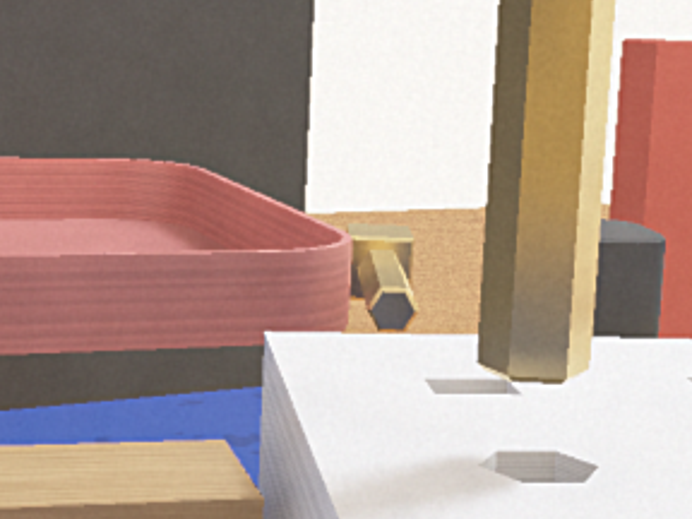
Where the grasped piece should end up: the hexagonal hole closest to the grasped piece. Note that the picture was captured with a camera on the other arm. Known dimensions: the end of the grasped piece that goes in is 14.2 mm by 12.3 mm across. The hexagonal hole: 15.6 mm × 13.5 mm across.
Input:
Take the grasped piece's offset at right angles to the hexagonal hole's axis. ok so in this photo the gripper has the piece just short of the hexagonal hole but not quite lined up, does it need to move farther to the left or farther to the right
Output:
farther to the right

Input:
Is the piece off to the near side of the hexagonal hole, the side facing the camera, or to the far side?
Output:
far

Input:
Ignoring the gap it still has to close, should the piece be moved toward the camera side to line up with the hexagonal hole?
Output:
Yes

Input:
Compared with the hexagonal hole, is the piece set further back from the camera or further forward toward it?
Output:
Further back
